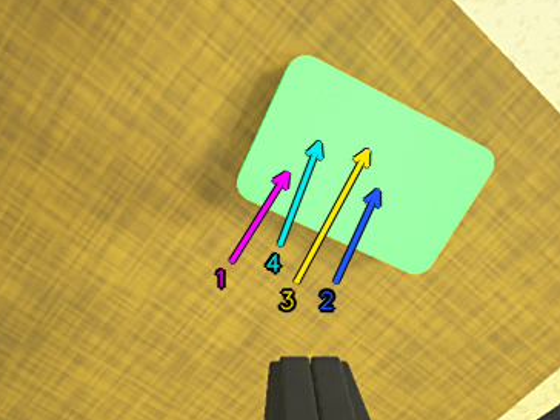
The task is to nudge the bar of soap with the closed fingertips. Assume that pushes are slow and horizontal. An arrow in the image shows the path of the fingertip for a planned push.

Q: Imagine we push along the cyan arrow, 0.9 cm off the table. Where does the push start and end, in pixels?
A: From (280, 244) to (318, 143)

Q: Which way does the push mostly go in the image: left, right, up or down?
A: up

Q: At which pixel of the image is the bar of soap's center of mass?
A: (358, 168)

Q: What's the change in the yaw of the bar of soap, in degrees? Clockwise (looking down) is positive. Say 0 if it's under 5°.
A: 34
